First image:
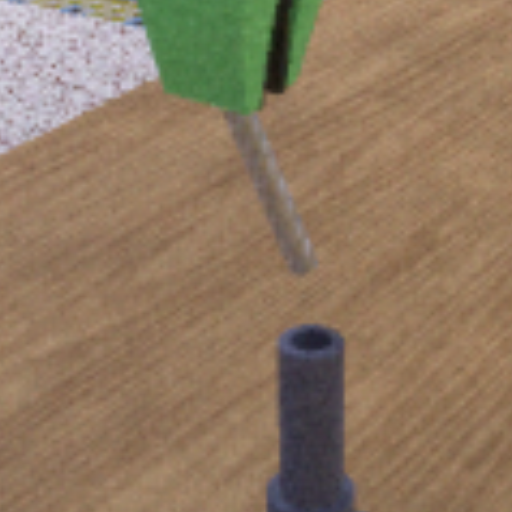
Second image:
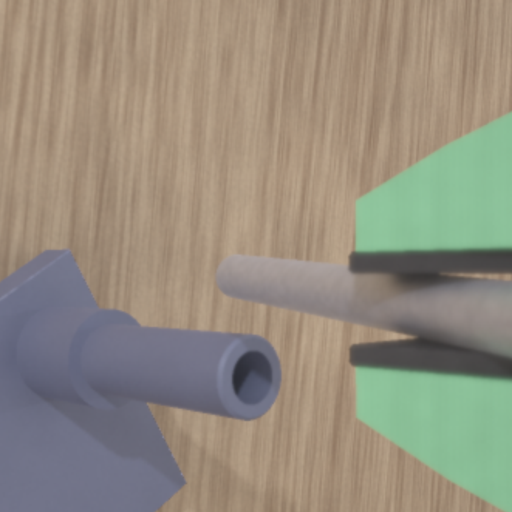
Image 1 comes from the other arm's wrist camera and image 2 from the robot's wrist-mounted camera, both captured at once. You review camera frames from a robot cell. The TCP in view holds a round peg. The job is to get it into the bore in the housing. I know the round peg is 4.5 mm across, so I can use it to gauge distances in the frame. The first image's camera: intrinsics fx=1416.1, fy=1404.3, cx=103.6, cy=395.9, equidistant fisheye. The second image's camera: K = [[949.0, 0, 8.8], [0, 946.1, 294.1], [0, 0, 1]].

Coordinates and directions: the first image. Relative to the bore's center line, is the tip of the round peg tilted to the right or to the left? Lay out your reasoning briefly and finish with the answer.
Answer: Tip at (304, 268)
20 mm back along its center line: (254, 148)
If it were straight, that would be at (302, 145)
The difference has a component of 48.1 px to the left
At about 6.99 px/mm, that's 48.1 / 6.99 = 6.9 mm
Its tail end leans asin(6.9 / 20) = 20° that way, so its tip points to the right
So: Right

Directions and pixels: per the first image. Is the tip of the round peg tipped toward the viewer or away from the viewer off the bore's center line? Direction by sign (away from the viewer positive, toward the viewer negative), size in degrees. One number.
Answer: -7

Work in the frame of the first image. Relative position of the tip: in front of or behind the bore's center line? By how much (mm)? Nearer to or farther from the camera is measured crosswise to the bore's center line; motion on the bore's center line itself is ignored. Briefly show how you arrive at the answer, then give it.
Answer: The first image: tip at (304, 268), bore at (310, 340)
The second image: tip at (236, 276), bore at (252, 377)
Let g be the gap along the axis, d the offset away from the first image's camera, and s the offset to the right in the first image
s ≈ -0.8 mm
In the first image it looks 10.7 mm out along the axis: 0.86 g + 0.51 d = 10.7
In the second image it looks -2.7 mm out along the axis: 0.7 g - 0.42 d + 0.58 s = -2.7
Solving: g = 4.7 mm, d = 13.1 mm
So: 13.1 mm behind
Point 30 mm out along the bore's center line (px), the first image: (308, 146)
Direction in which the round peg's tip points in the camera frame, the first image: [0.40, 0.84, 0.36]
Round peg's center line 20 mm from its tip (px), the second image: (331, 290)
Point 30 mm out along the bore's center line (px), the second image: (510, 411)
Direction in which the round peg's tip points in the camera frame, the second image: [-0.16, -0.08, 0.98]
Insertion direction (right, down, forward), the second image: [-0.50, -0.02, 0.87]
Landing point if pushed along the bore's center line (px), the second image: (206, 276)
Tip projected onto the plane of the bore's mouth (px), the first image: (305, 295)
